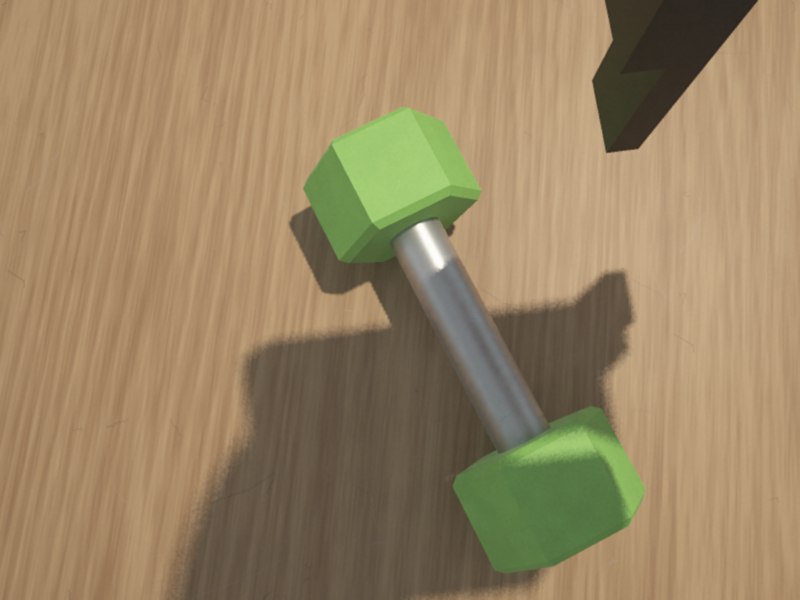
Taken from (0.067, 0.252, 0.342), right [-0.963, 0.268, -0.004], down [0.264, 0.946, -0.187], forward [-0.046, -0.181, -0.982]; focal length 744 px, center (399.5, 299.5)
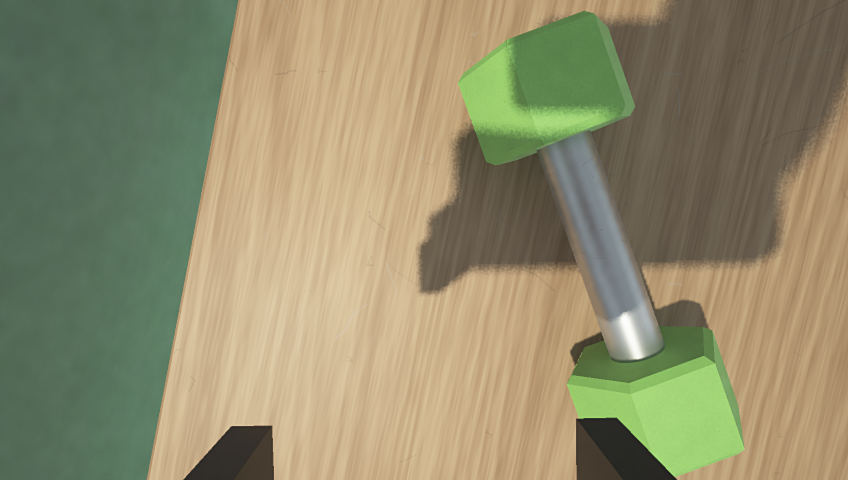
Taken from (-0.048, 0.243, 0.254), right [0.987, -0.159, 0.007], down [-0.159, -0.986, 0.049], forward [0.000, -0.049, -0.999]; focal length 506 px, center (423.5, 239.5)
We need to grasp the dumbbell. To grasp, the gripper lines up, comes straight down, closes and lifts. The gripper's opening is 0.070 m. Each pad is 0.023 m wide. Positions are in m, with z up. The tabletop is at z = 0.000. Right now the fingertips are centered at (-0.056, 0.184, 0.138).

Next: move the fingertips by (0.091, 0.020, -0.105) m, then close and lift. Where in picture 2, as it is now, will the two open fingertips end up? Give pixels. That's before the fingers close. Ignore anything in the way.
(539, 273) and (698, 270)

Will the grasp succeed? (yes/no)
no
